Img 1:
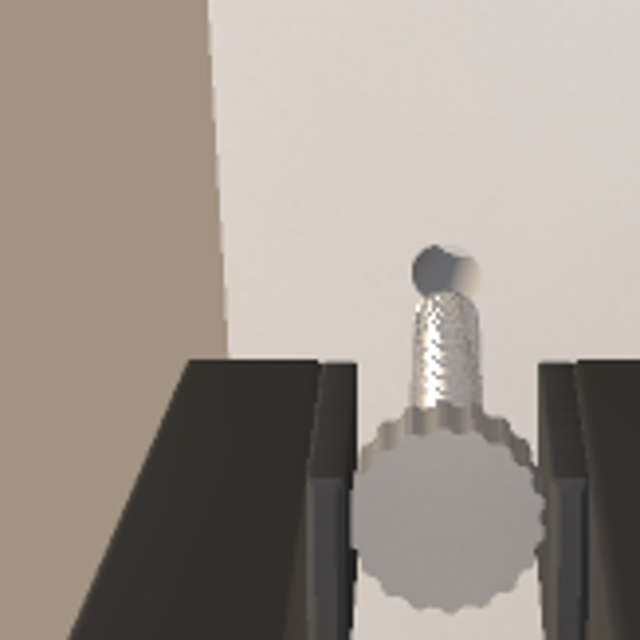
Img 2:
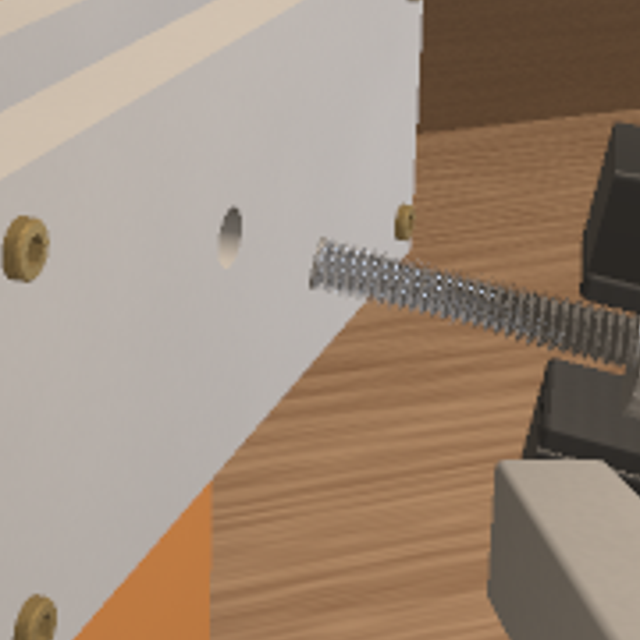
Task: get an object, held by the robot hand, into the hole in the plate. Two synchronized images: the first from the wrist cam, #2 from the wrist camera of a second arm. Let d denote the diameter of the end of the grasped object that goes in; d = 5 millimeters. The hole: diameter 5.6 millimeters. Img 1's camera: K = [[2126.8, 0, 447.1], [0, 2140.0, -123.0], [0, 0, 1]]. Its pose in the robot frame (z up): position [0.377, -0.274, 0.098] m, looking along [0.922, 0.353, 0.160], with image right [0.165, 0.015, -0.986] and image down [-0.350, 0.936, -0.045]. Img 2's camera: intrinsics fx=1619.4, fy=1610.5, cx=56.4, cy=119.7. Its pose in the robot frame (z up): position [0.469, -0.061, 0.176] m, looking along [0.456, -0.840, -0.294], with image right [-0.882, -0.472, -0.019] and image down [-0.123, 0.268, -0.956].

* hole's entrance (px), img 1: (446, 275)
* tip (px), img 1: (446, 320)
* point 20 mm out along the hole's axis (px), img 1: (399, 426)
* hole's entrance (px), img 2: (230, 237)
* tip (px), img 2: (315, 262)
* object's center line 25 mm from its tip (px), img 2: (609, 336)
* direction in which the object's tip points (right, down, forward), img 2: [-0.94, -0.23, 0.25]
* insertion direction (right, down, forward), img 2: [-0.88, -0.12, 0.46]
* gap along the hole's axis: 8 mm
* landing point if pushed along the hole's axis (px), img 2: (233, 248)
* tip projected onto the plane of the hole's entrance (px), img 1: (463, 266)
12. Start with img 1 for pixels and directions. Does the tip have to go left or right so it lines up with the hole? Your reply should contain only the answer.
left
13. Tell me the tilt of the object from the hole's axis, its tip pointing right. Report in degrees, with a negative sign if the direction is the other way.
-6
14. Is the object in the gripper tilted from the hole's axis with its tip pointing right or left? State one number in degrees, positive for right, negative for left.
-6
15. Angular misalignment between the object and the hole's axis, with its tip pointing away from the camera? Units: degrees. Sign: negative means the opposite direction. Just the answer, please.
+12
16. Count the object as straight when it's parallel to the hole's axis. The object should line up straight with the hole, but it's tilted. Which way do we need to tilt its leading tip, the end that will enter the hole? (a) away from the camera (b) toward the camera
b
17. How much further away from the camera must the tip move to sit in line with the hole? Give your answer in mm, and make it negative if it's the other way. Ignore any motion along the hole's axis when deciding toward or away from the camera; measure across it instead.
+1
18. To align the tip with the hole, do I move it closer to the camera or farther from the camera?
farther
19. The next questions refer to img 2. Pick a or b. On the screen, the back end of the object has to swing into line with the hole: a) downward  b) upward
b
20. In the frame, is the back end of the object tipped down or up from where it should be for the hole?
down
